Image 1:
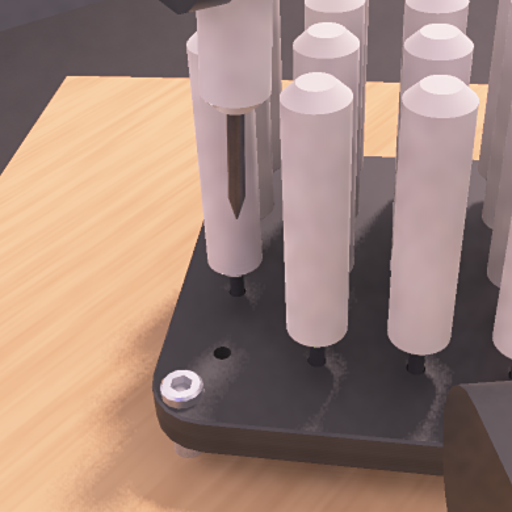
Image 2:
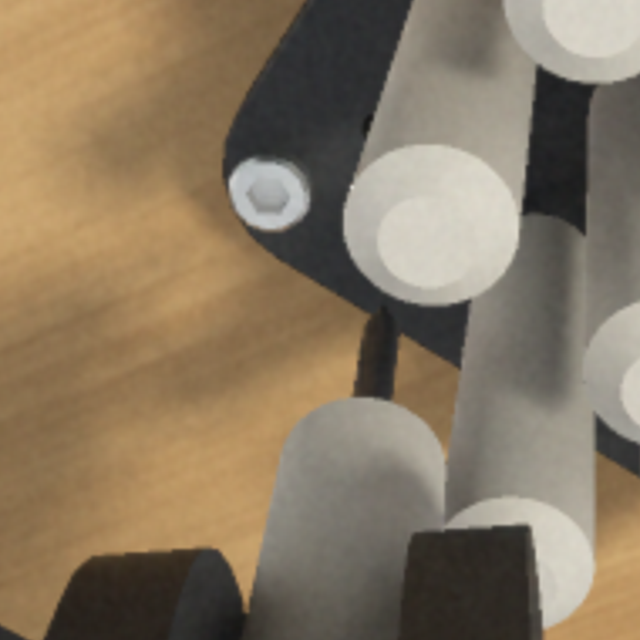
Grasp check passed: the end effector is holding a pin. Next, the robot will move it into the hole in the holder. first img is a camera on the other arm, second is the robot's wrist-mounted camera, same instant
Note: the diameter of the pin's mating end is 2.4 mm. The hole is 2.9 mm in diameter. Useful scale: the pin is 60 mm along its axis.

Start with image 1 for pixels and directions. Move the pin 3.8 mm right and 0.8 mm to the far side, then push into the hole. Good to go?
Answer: No. That move goes the wrong way. Swing the pin's back end 2.8 degrees left, pivoting on its tip. Move the pin 3.8 mm left and 0.8 mm to the far side. Then push it straight in.

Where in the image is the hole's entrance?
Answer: (222, 353)

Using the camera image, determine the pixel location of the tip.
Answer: (236, 218)

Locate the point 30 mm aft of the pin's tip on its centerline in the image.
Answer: (234, 11)

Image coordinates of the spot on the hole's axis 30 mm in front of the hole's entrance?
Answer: (207, 196)

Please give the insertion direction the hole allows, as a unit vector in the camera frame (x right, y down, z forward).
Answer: [0.07, 0.79, 0.61]

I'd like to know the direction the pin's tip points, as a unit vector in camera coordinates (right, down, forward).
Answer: [0.02, 0.81, 0.59]

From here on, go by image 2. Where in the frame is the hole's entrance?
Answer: (380, 129)

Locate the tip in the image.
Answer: (384, 307)

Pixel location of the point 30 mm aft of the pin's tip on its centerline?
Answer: (347, 583)

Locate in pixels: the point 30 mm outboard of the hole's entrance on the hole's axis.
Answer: (325, 302)

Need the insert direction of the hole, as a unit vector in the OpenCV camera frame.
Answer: [0.05, -0.40, 0.92]

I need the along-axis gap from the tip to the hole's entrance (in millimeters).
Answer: 26.5 mm

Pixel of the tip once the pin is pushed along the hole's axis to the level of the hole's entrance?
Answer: (422, 154)

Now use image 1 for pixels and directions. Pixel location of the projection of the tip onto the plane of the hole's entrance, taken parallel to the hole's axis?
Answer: (246, 354)

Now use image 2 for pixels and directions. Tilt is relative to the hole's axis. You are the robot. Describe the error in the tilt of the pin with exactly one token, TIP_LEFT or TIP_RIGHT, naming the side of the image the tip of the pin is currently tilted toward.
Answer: TIP_LEFT

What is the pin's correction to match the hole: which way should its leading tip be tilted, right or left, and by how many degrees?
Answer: Right, 2.9 degrees
